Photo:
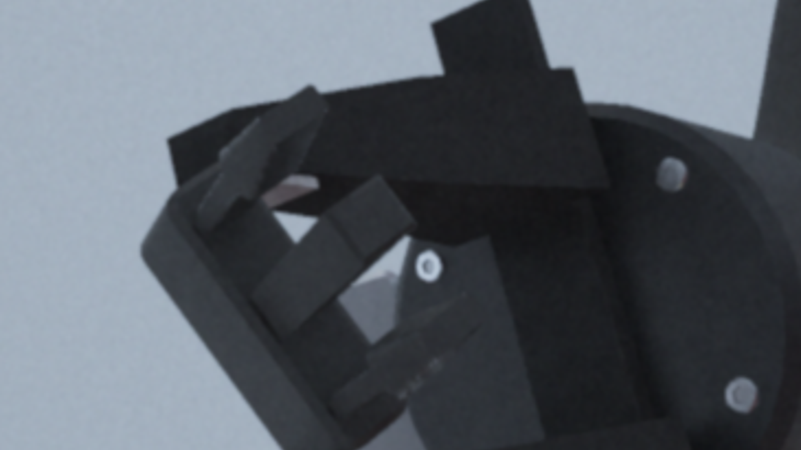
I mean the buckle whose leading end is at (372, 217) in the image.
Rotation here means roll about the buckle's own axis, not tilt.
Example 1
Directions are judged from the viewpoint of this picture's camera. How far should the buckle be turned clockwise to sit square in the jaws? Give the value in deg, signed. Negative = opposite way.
25
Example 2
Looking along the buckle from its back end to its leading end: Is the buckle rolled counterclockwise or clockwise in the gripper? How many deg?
25 degrees clockwise
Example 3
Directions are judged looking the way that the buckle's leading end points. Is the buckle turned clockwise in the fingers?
Yes
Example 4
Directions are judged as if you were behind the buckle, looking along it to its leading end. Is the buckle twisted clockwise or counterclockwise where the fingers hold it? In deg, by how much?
25 degrees clockwise
